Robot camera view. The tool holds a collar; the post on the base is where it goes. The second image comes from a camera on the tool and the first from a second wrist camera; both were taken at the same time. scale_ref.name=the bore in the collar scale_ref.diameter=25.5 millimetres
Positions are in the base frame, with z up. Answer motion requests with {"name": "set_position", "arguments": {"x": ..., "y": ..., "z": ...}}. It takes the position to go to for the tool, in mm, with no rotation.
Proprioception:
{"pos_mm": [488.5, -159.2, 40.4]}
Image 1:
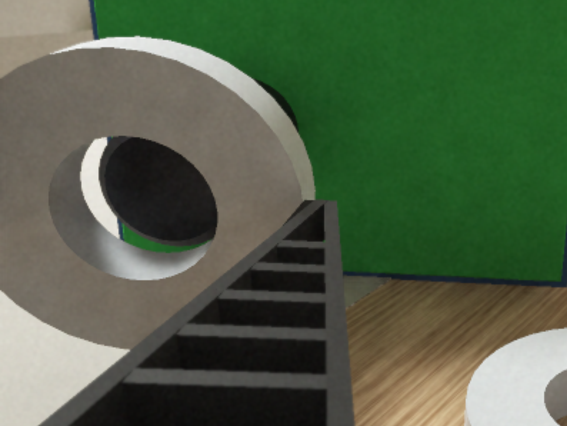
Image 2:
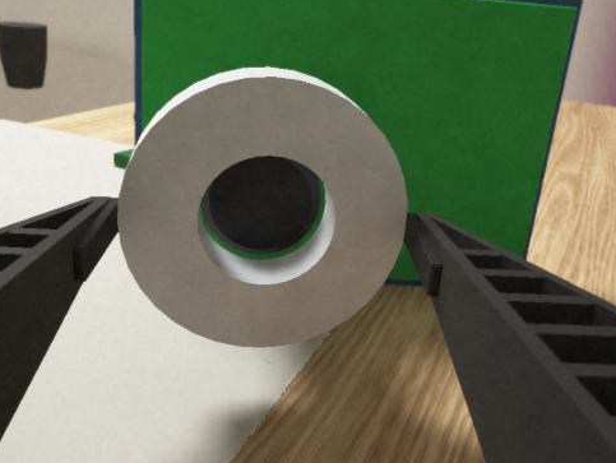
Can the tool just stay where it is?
{"name": "set_position", "arguments": {"x": 488.5, "y": -159.2, "z": 40.4}}
